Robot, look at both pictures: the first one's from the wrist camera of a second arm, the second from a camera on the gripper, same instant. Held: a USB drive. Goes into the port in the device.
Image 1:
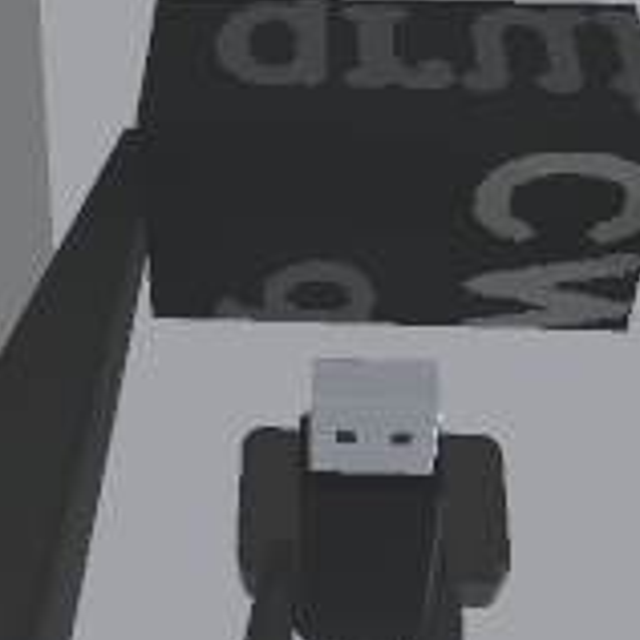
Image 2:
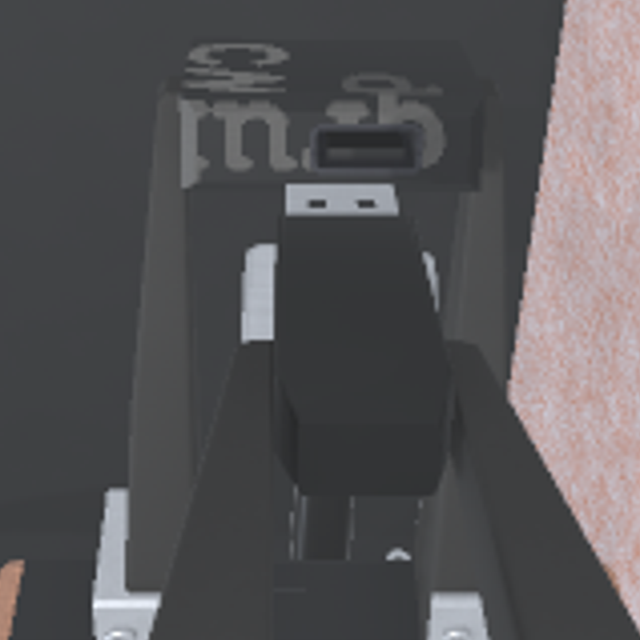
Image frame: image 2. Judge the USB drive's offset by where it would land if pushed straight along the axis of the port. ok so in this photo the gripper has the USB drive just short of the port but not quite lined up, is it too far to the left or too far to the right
too far to the left

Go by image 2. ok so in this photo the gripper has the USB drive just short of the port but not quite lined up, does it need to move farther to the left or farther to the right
farther to the right

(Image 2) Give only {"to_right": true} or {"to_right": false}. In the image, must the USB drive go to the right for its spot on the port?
{"to_right": true}

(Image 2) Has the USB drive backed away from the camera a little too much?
No

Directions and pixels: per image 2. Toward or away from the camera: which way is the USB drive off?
Toward the camera

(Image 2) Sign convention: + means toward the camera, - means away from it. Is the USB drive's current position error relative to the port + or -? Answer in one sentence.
The error is +.
